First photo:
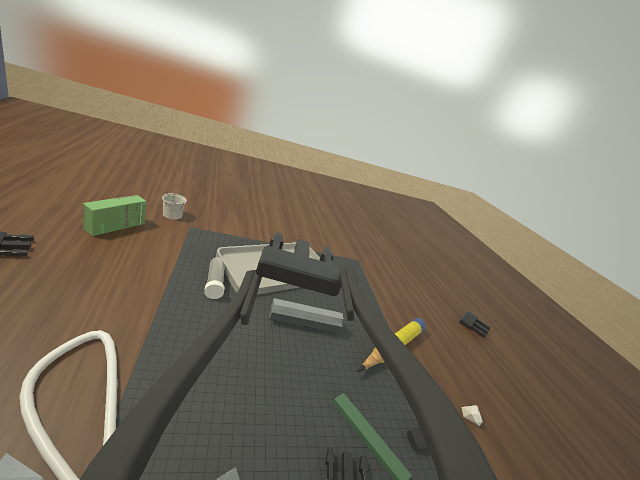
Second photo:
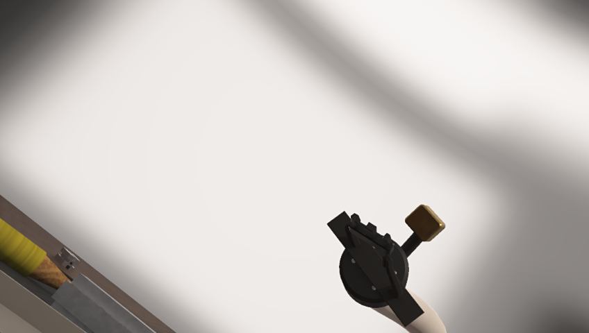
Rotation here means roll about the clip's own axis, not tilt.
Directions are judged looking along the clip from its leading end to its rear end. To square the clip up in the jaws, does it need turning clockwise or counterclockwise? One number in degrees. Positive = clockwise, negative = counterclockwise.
20
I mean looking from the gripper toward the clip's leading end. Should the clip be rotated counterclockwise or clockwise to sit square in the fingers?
counterclockwise
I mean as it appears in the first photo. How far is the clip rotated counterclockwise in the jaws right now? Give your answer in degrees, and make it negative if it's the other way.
-20
